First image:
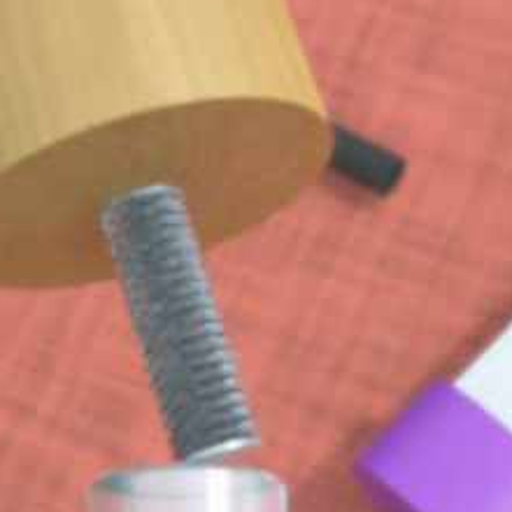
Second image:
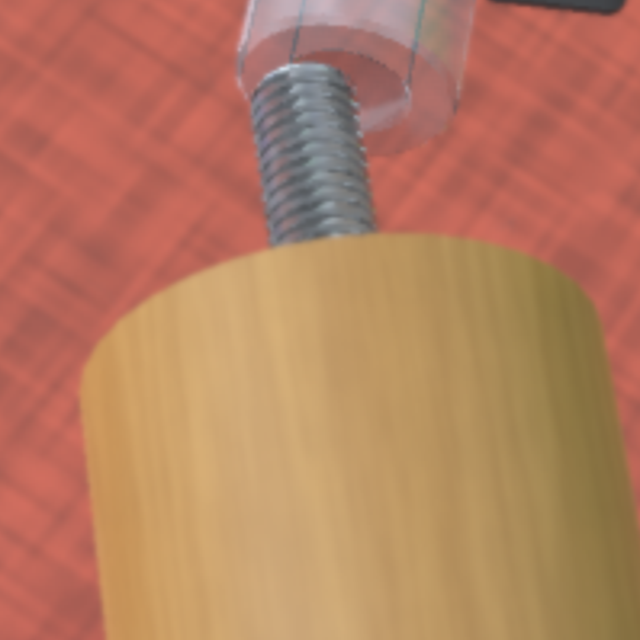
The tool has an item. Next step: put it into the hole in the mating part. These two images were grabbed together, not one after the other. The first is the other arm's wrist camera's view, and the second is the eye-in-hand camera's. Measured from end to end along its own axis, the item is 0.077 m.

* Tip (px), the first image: (220, 461)
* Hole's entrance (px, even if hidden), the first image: (186, 483)
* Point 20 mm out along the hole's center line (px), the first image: (186, 189)
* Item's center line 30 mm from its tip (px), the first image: (90, 45)
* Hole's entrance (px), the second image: (345, 93)
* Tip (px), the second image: (302, 94)
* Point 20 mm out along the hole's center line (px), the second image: (282, 408)
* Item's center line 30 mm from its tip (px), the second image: (375, 593)
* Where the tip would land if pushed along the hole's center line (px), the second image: (305, 76)
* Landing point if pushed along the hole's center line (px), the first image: (220, 479)

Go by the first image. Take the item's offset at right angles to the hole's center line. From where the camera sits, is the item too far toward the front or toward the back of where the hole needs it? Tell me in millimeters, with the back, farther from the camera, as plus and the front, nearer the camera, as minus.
-1 mm

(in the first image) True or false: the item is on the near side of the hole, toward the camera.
True

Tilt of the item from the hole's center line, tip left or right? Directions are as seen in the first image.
Right

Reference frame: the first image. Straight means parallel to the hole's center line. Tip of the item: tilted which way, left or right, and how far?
17° to the right

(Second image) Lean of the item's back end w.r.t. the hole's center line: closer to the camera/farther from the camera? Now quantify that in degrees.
Closer, 3 degrees

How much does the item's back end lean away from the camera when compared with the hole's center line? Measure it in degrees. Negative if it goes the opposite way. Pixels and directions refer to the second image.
-3
